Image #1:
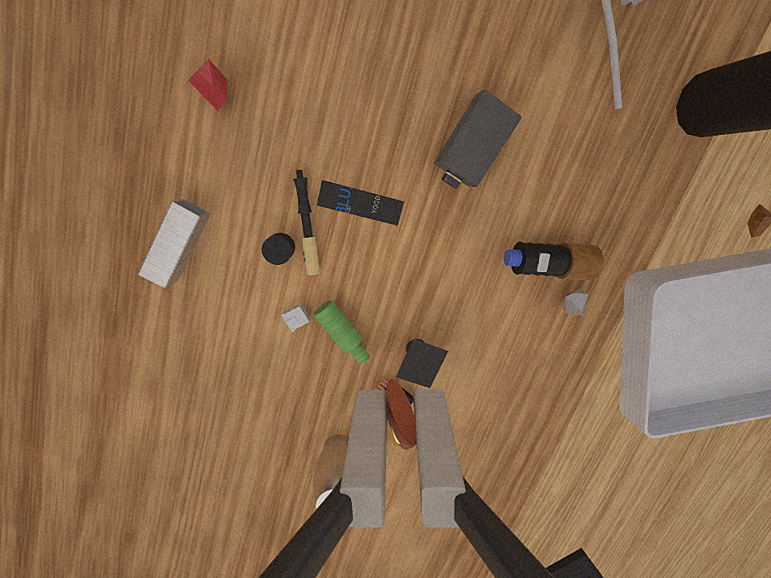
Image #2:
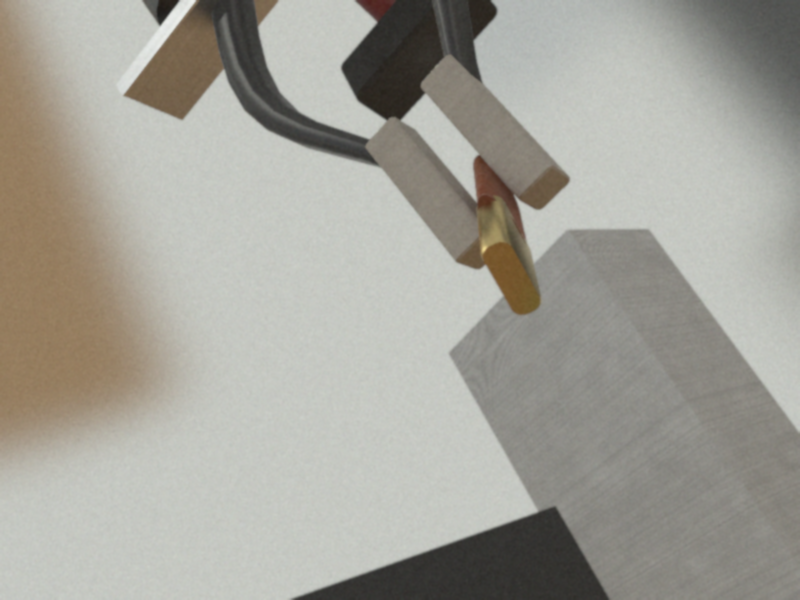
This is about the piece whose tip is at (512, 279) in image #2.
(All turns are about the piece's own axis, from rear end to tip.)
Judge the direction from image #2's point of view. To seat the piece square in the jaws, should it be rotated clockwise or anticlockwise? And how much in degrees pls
anticlockwise, 18.1°
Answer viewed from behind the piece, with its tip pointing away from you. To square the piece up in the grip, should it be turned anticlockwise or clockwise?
clockwise
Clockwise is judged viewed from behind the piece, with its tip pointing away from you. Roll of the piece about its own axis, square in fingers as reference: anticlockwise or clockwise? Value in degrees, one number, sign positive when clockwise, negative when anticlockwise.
-18.1
